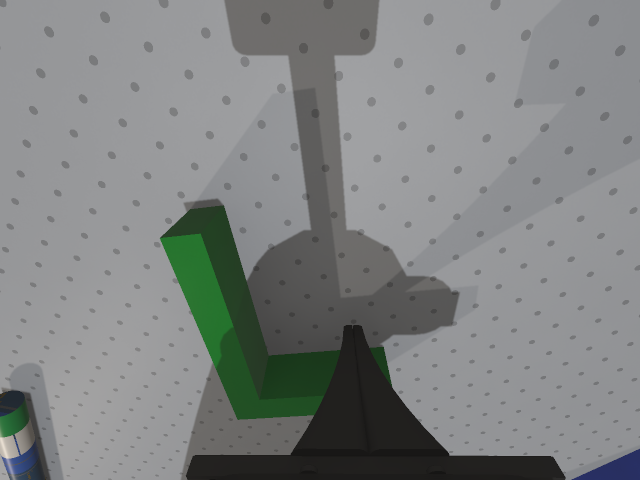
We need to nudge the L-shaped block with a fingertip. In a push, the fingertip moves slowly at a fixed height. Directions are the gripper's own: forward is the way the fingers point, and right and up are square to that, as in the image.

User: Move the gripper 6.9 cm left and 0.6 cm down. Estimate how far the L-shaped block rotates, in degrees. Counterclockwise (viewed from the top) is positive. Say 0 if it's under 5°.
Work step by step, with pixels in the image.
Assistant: The push goes from (352, 327) to (213, 338).
In the image, it goes mostly left.
The center of mass is at (270, 346). Projected to the push's height, it's at (272, 334).
The push's line passes through the center of mass.
Pushing left, through the center of mass, slides it with almost no turn.
Answer: 0

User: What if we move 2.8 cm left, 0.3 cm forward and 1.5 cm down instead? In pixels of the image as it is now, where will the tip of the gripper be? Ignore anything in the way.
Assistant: (297, 346)
